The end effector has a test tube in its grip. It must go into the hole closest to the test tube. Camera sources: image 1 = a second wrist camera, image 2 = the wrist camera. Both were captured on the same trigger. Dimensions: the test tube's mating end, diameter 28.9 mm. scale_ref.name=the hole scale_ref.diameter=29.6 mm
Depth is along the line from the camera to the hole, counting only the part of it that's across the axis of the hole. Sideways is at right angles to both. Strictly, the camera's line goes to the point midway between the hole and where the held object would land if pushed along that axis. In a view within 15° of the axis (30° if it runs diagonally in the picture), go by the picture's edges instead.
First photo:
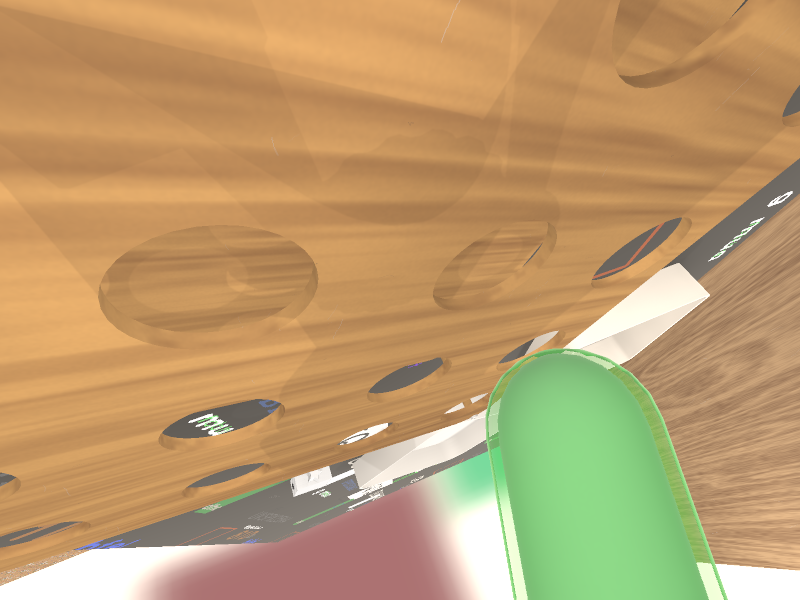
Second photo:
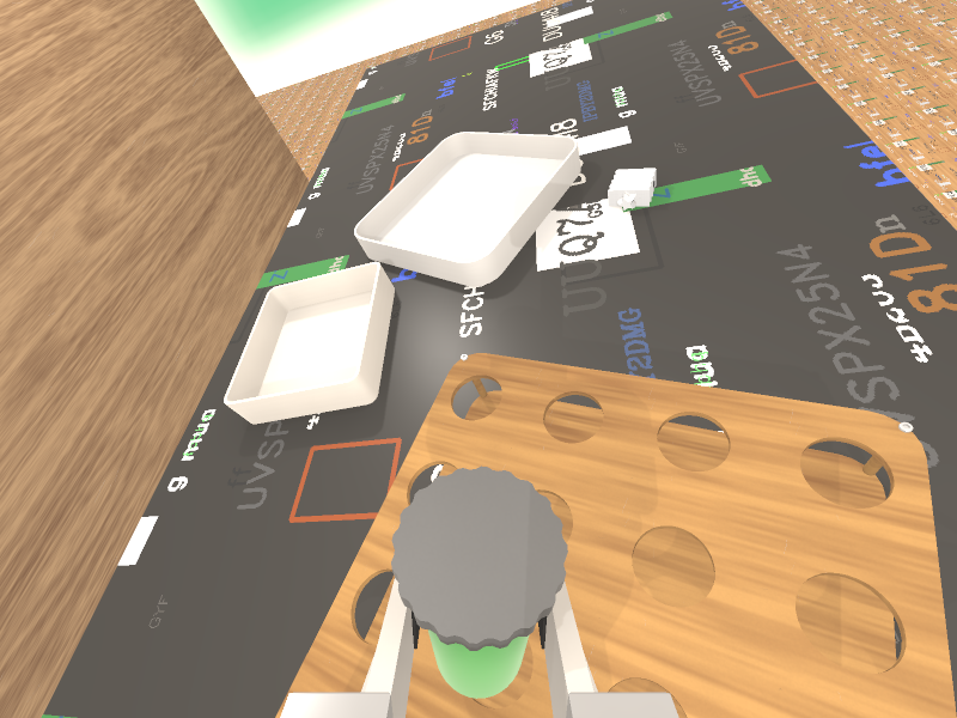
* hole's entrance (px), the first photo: (494, 270)
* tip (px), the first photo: (548, 353)
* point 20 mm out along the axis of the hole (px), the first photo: (545, 348)
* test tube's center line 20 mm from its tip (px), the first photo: (578, 466)
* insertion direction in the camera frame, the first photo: [-0.36, -0.79, 0.49]
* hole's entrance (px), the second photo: (494, 660)
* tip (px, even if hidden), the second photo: (479, 654)
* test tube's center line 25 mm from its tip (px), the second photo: (479, 634)
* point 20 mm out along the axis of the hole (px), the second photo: (480, 654)
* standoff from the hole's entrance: 21.1 mm
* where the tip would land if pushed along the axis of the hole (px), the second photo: (494, 661)
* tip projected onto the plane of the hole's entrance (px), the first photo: (495, 269)

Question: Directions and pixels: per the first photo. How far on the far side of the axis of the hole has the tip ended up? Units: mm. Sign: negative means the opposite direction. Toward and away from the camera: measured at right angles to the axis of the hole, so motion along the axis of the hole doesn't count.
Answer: -0.3
